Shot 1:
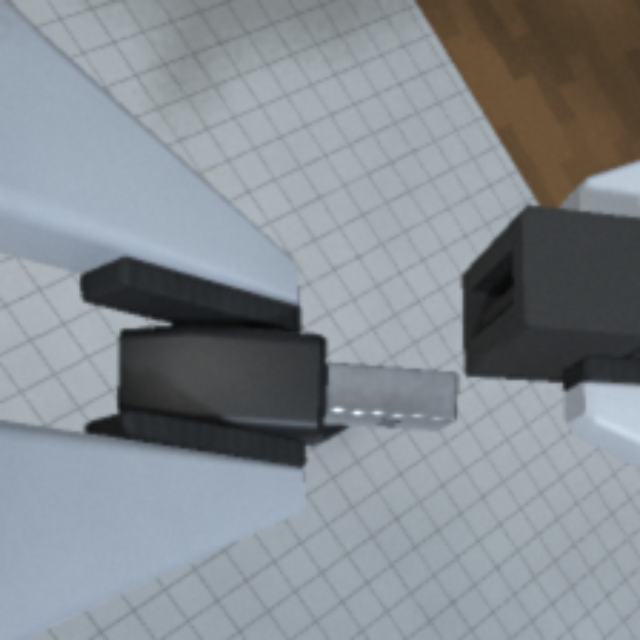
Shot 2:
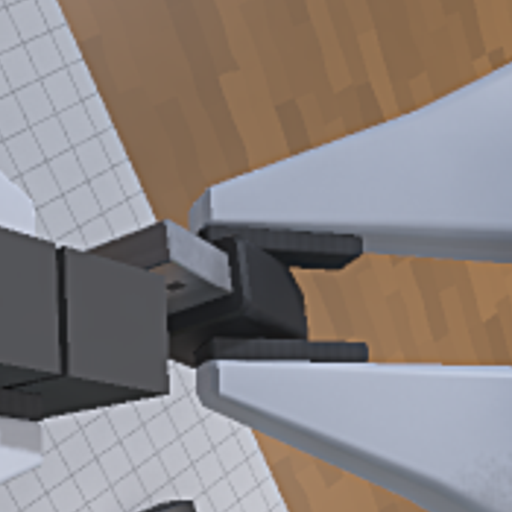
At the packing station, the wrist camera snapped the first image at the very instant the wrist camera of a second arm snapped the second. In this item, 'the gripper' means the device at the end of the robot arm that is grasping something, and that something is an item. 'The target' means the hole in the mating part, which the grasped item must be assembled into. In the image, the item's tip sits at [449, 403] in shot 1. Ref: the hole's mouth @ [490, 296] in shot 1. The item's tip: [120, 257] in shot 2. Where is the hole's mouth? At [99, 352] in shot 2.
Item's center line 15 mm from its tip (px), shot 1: [290, 391]
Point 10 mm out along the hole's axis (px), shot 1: [390, 287]
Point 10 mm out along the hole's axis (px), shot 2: [168, 367]
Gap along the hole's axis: 4.2 mm
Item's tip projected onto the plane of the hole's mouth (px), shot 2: [89, 247]
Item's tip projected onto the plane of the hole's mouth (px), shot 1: [490, 405]

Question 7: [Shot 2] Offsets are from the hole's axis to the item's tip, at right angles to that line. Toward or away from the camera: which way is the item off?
Away from the camera

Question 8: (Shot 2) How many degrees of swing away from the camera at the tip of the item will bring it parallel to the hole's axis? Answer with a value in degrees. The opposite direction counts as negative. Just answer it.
+7

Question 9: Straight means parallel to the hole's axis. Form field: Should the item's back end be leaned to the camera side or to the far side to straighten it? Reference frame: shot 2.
The back end should be leaned 7° to the camera side.

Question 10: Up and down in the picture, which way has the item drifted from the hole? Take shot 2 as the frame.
Up

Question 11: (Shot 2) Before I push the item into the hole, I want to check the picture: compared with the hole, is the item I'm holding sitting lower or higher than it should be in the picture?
higher

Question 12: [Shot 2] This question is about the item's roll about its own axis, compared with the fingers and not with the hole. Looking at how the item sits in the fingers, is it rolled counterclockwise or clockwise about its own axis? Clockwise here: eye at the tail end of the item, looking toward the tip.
Clockwise

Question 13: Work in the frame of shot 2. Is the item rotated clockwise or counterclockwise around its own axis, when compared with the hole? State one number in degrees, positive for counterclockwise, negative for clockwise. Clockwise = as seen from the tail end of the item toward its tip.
-8

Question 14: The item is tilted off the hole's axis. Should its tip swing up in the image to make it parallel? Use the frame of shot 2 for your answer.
No

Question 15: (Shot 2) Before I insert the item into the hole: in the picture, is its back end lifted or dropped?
Dropped
